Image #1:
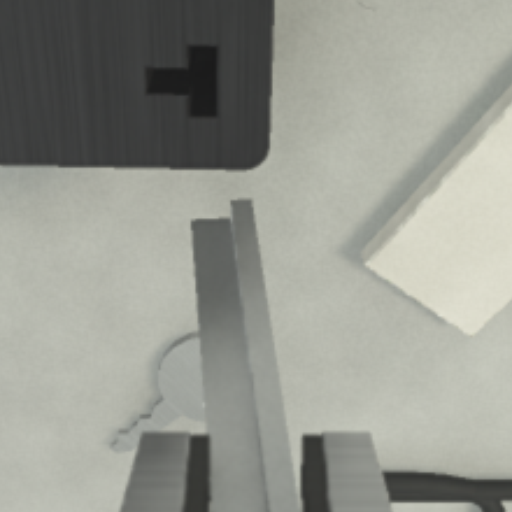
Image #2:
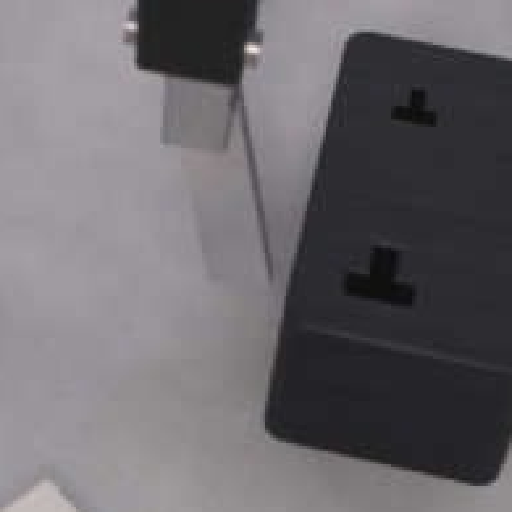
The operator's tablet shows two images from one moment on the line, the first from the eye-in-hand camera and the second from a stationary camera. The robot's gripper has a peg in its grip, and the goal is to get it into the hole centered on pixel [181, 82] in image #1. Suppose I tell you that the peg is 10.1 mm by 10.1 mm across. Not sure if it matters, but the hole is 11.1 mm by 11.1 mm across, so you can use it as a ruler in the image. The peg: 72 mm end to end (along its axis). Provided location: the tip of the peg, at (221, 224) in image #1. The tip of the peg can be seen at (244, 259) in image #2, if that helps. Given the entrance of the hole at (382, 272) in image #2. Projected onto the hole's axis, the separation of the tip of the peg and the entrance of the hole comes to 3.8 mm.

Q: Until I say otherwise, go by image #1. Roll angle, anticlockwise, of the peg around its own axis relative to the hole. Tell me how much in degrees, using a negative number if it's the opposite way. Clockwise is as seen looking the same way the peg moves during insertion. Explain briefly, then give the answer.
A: Across its tip, its midline runs from (190, 225) to (251, 222)
Matched to the hole, that would run from (190, 225) to (251, 223)
So it's rolled about 1° anticlockwise
So: +1
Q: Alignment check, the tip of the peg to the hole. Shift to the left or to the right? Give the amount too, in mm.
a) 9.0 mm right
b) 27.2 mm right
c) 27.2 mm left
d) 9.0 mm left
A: d
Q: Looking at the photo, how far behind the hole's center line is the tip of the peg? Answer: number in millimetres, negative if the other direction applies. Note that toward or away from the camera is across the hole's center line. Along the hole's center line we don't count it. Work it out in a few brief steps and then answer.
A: Image #1: tip at (221, 224), hole at (181, 82)
Image #2: tip at (244, 259), hole at (382, 272)
Let g be the gap along the axis, d the offset away from image #1's camera, and s the offset to the right in image #1
s ≈ 9.0 mm
In image #1 it looks 20.6 mm out along the axis: 0.32 g + 0.94 d - 0.09 s = 20.6
In image #2 it looks -3.3 mm out along the axis: 0.61 g + 0.07 d - 0.79 s = -3.3
Solving: g = 3.8 mm, d = 21.5 mm
So: +21.5
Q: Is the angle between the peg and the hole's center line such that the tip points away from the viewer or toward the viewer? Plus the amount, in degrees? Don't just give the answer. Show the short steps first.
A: If it were straight, the peg would be seen about 27° from end-on
It's seen about 37° from end-on
Its rear end leans 37 - 27 = 10° away from the viewer, so its tip points toward the viewer
So: Toward, 10°
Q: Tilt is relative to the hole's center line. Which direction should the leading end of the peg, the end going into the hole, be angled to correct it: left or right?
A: right
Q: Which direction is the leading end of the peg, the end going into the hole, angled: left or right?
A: left
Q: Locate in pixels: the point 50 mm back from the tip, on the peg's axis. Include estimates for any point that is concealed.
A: (247, 459)
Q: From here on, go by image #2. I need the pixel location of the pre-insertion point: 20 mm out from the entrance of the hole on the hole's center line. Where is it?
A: (401, 197)
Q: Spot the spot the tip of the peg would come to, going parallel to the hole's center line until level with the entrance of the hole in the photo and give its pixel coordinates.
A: (242, 273)
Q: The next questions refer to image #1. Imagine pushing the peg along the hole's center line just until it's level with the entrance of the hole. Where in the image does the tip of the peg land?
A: (222, 214)
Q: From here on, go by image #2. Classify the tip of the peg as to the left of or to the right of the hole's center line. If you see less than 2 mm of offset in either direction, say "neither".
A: Left
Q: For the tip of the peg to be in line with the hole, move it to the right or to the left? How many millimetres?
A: Right, 22.5 mm
